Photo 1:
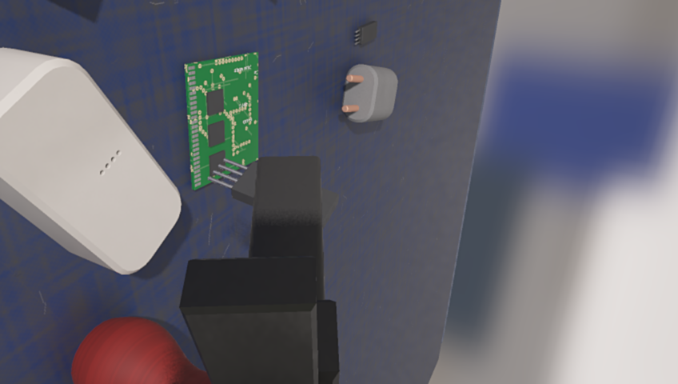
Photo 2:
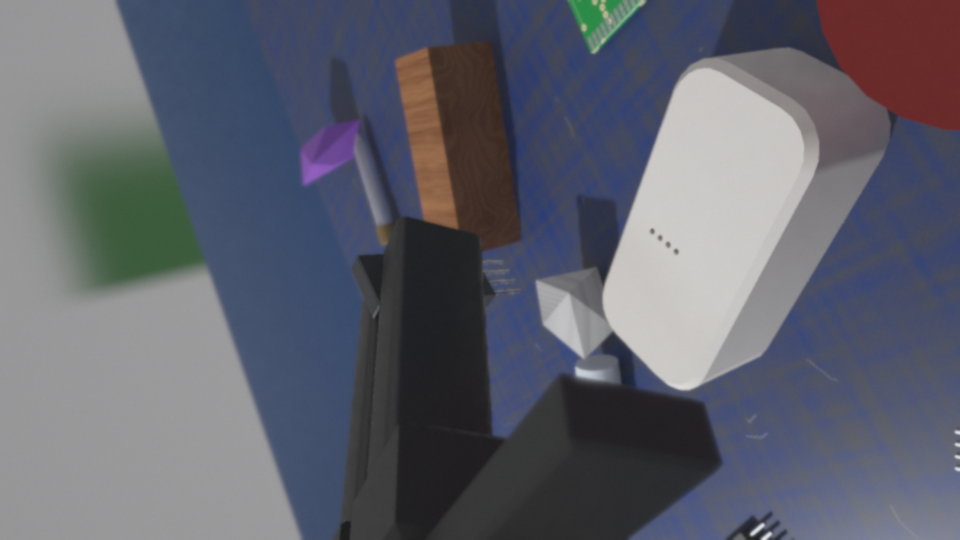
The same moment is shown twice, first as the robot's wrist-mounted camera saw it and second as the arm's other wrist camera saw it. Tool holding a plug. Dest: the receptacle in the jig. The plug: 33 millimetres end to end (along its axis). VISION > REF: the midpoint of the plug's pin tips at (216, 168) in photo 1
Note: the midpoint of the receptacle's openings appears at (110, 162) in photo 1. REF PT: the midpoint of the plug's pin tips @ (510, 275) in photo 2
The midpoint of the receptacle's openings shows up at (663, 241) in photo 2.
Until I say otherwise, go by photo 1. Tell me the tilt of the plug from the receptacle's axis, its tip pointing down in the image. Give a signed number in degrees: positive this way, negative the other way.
-5
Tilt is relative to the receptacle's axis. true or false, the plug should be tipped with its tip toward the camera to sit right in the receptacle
false
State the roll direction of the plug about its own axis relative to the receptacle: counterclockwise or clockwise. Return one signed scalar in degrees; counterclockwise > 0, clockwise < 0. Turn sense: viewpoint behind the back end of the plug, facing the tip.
-12
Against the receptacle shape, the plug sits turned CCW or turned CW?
CW
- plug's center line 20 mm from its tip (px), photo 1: (284, 195)
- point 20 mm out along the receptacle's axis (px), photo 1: (161, 178)
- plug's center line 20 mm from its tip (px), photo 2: (427, 281)
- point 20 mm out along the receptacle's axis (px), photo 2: (594, 263)
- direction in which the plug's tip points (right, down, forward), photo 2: [0.79, -0.05, 0.62]
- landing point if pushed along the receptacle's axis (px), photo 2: (641, 235)
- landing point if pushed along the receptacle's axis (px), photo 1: (118, 141)
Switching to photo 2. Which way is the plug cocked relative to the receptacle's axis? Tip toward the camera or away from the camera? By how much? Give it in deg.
10° away
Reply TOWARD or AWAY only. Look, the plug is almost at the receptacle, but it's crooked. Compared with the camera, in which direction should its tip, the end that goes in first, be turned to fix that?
TOWARD
